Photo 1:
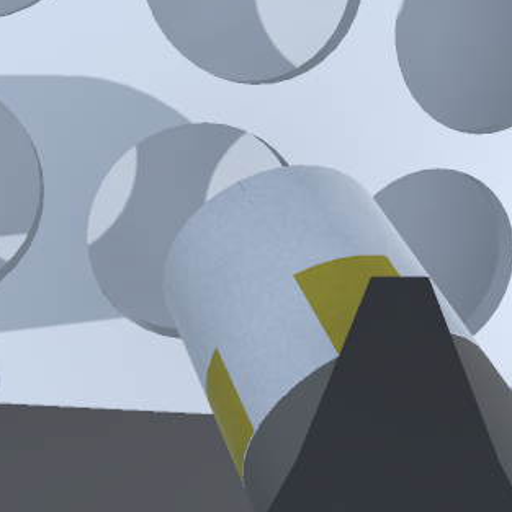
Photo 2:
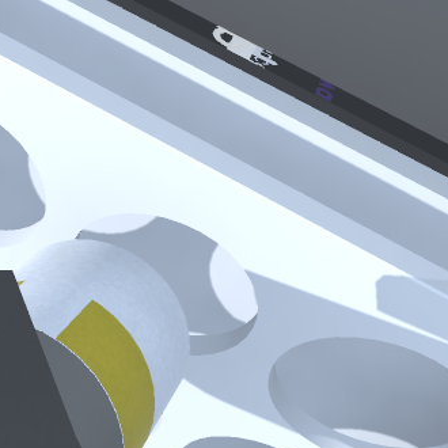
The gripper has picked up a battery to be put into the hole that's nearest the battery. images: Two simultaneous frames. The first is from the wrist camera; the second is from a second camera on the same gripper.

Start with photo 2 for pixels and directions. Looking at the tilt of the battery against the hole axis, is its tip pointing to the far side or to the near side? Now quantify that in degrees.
far side, 23°
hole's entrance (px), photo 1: [202, 233]
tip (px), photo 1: [275, 258]
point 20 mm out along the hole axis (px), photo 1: [241, 268]
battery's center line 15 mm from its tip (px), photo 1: [314, 328]
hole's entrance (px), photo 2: [158, 288]
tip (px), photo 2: [92, 331]
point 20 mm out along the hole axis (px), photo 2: [118, 372]
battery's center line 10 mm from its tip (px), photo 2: [70, 356]
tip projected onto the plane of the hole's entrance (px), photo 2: [123, 272]
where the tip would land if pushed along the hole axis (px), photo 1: [244, 234]

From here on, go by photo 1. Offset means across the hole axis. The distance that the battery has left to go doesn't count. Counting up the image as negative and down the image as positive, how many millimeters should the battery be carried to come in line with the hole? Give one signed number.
-0.9 mm

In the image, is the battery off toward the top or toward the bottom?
Bottom

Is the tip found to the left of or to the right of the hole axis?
right

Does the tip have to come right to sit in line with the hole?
no
